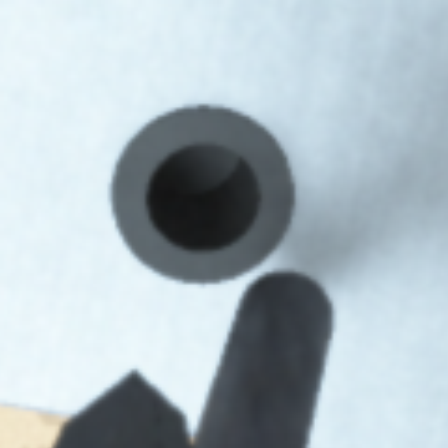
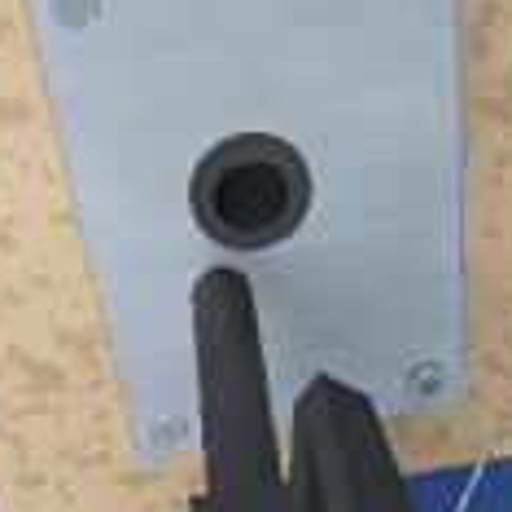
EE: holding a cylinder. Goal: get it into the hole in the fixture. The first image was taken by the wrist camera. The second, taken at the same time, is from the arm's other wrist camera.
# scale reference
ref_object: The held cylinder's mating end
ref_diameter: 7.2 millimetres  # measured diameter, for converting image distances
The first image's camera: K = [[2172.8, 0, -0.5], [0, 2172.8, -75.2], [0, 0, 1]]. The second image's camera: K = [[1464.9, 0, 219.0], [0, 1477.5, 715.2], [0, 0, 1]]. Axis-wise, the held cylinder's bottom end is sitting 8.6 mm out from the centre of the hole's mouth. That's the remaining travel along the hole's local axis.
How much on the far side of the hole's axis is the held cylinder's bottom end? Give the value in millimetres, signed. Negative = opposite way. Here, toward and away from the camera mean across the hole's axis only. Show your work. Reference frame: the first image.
The first image: tip at (285, 316), hole at (203, 198)
The second image: tip at (222, 296), hole at (251, 196)
Let g be the gap along the axis, d the offset away from the first image's camera, and s the offset to the right in the first image
s ≈ 3.5 mm
In the first image it looks 9.9 mm out along the axis: 0.34 g + 0.94 d - 0.03 s = 9.9
In the second image it looks 9.8 mm out along the axis: 0.53 g + 0.33 d + 0.78 s = 9.8
Solving: g = 8.7 mm, d = 7.5 mm
=> 7.5
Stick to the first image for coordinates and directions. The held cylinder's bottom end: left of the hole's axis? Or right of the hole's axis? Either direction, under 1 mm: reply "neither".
Right
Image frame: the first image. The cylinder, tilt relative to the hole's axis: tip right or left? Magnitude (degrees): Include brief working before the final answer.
Tip at (285, 316)
20 mm back along its center line: (255, 426)
If it were straight, that would be at (323, 434)
The difference has a component of 63.4 px left
At about 15.32 px/mm, that's 63.4 / 15.32 = 4.1 mm
Its back end leans asin(4.1 / 20) = 12° that way, so its tip points right
=> 12° right
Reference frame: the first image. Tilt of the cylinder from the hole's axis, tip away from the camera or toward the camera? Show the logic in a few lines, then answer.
Tip at (285, 316)
20 mm back along its center line: (255, 426)
If it were straight, that would be at (323, 434)
The difference has a component of 22.7 px toward the camera
At about 14.19 px/mm, that's 22.7 / 14.19 = 1.6 mm
Its back end leans asin(1.6 / 20) = 5° that way, so its tip points away from the camera
=> Away
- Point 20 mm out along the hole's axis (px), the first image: (228, 294)
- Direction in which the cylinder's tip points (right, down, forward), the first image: [0.23, -0.19, 0.96]
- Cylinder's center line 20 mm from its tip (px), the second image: (231, 371)
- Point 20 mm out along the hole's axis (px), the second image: (272, 299)
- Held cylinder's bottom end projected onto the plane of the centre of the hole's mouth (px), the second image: (214, 253)
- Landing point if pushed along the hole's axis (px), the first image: (272, 274)
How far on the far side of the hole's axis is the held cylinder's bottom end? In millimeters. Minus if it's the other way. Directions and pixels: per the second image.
6.3
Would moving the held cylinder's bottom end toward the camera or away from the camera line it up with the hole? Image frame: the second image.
Toward
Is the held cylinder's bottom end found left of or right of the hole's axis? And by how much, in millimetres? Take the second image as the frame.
5.4 mm left
